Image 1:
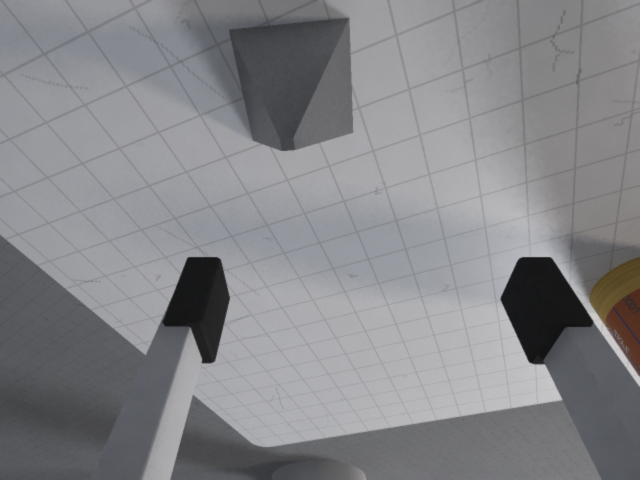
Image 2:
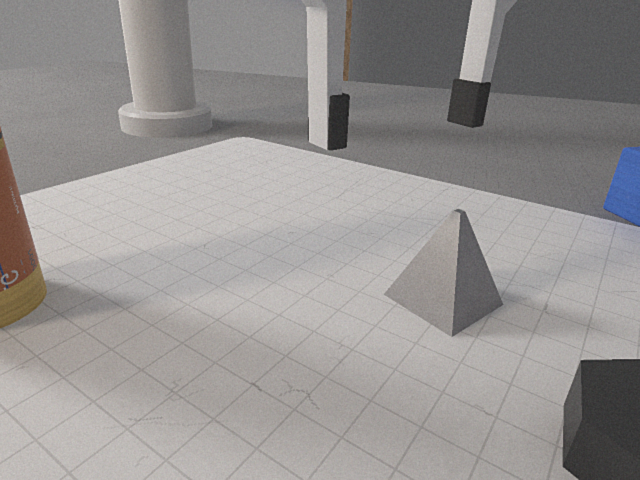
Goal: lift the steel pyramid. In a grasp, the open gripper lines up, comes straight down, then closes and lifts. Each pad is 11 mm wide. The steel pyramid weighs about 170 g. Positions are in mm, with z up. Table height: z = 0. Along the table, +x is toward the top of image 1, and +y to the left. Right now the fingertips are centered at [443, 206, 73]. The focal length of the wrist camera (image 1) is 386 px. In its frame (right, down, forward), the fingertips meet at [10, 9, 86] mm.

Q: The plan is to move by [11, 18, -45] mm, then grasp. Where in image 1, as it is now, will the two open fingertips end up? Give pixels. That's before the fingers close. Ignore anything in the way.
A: [187, 141] and [400, 140]

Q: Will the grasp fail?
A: No
